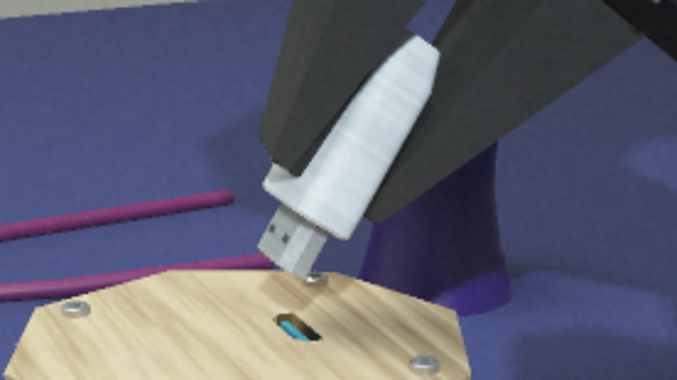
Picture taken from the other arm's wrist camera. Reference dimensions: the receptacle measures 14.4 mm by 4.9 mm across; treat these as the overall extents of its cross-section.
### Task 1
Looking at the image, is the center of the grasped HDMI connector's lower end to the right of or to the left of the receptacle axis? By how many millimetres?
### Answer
2.8 mm left

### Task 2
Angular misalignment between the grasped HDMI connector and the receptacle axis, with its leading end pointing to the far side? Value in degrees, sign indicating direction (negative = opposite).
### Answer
-13

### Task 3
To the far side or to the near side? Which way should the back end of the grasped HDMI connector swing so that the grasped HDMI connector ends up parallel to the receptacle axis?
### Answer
Near side

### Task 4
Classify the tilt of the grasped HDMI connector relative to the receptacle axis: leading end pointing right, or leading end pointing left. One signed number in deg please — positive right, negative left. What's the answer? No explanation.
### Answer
-31

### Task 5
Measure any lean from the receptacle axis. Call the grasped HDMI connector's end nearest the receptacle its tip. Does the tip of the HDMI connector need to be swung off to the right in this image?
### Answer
Yes.
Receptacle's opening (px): (295, 327)
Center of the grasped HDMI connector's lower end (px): (277, 262)
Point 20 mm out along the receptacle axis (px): (293, 210)

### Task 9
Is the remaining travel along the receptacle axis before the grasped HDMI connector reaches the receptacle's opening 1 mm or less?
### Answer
No
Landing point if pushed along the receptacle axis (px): (278, 329)
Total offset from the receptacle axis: 3.0 mm
